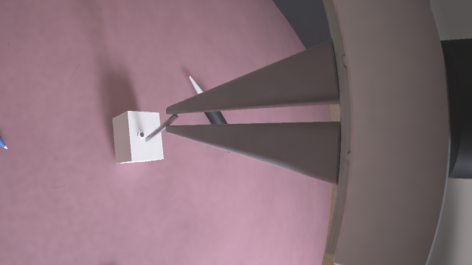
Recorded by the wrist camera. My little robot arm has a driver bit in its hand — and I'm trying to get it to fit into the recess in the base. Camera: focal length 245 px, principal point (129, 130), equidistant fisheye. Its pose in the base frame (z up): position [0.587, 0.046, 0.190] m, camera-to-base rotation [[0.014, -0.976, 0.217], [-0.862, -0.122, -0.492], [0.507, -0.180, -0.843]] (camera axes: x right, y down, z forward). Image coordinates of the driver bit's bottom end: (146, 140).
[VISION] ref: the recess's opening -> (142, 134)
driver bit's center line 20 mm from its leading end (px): (161, 128)
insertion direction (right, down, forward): [-0.51, 0.18, 0.84]
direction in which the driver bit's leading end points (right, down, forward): [-0.48, 0.47, 0.74]
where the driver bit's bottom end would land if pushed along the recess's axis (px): (144, 141)
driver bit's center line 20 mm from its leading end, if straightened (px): (162, 136)
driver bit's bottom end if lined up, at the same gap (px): (144, 133)

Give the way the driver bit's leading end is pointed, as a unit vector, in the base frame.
[-0.30, -0.01, -0.95]

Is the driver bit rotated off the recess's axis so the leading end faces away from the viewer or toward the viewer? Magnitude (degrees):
5° toward

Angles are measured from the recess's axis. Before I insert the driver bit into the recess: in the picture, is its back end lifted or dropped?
Lifted

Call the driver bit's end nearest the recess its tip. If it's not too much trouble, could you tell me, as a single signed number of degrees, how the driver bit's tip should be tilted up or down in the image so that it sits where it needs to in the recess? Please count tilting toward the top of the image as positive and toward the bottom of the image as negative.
+17°

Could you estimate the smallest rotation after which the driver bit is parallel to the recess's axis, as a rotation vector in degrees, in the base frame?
[1, -17, 0]

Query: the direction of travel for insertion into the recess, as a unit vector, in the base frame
[0.00, 0.00, -1.00]

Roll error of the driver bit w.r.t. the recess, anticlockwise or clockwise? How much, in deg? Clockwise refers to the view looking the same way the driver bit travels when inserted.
Hard to tell from this view: somewhere between 38° clockwise and 18° anticlockwise. I'd look again from closer, or from another side.

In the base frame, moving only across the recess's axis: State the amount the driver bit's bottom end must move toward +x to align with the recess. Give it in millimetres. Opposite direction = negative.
5.2

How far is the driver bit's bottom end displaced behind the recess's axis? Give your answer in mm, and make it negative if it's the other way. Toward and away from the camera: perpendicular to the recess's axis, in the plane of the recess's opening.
0.1
